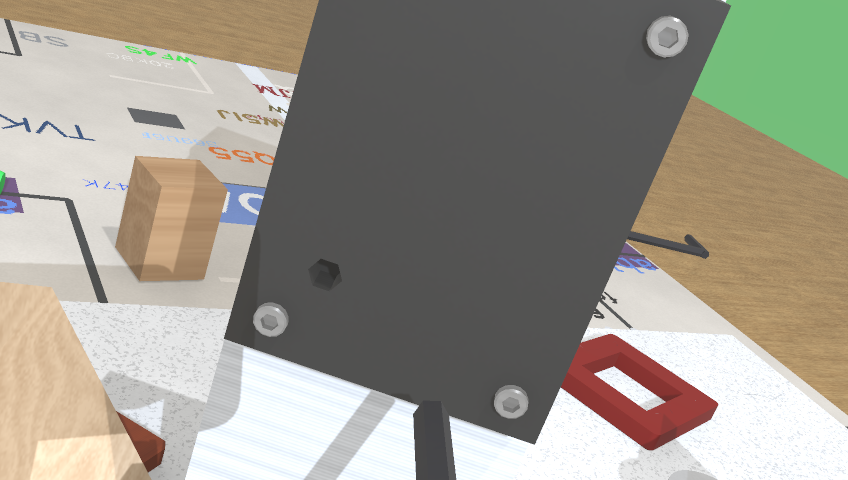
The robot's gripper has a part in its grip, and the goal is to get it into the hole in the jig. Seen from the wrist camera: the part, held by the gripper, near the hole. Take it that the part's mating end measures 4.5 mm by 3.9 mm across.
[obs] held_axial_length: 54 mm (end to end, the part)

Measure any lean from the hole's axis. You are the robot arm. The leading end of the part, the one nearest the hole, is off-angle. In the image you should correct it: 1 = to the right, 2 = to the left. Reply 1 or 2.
1
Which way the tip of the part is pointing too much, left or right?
It points too much to the left.
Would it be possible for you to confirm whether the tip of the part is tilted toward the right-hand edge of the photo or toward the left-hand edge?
It is tilted toward the left-hand edge.
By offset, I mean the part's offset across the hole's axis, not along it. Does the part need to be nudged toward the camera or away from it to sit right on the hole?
Toward it
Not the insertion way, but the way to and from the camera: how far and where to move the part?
8 mm closer to the camera
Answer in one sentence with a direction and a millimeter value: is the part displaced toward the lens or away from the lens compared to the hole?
It is displaced 8 mm away from the lens.
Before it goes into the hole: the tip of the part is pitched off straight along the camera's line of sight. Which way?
Away from the lens
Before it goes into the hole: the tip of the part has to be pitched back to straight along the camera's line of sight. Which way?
Toward the lens
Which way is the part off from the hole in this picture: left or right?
right
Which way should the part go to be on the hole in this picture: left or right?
left
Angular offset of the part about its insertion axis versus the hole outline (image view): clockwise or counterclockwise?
counterclockwise
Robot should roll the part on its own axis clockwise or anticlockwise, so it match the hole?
clockwise
